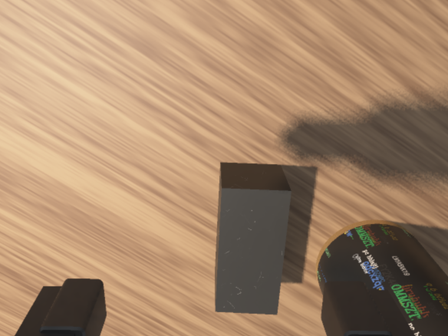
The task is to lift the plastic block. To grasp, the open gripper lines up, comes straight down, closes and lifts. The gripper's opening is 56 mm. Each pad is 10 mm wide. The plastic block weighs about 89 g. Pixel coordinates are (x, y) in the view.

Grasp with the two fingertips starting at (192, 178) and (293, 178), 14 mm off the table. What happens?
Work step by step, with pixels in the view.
Way in: clear.
The fingers overlap it by 23 mm from their tips.
Width at the pads: 34 mm
Once gripped, the pads press on it head-on.
Weight: about 89 g
Center of mass: (248, 237), 37 mm horizontally from the middle of where it's gripped
The pads can hold that.
Answer: It's held firmly, and lifts cleanly.
